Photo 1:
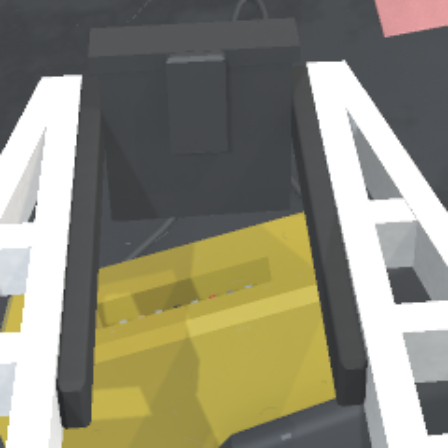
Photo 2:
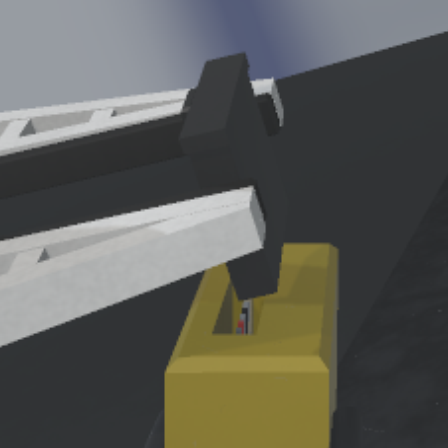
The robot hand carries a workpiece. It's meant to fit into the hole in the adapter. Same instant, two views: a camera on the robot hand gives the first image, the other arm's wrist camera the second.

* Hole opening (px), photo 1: x=181, y=293
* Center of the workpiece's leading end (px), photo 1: x=201, y=203
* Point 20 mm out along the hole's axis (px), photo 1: x=128, y=127
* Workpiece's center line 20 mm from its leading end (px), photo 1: x=194, y=50
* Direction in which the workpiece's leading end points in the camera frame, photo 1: [0.00, 0.86, 0.50]
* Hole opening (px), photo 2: x=243, y=300
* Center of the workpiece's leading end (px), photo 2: x=265, y=250
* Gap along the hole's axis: 8.1 mm
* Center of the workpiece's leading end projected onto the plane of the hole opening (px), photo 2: x=265, y=315
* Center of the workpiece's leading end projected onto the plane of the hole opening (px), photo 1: x=220, y=266
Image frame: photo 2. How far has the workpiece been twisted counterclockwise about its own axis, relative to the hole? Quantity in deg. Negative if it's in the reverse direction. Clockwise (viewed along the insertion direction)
-1
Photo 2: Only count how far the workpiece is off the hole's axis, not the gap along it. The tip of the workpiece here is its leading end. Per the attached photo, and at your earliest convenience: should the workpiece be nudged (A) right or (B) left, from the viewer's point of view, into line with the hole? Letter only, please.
B
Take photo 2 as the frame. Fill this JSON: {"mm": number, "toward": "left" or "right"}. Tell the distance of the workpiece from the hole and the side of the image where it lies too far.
{"mm": 2.6, "toward": "right"}
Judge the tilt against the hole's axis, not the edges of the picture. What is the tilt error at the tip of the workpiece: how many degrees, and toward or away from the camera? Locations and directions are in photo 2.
12° away from the camera
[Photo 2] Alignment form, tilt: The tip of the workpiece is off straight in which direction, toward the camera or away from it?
The tip is off straight by 12° away from the camera.
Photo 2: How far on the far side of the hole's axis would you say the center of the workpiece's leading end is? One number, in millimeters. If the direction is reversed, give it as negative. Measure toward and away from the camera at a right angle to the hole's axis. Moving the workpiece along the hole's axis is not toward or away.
-4.7
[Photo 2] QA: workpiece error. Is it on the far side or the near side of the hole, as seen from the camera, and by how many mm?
Near side, 4.7 mm
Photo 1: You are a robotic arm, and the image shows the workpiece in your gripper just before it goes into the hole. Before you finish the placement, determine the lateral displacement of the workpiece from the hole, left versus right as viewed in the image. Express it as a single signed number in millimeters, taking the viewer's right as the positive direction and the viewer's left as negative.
+4.8 mm
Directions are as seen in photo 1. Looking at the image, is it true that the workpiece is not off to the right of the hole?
No
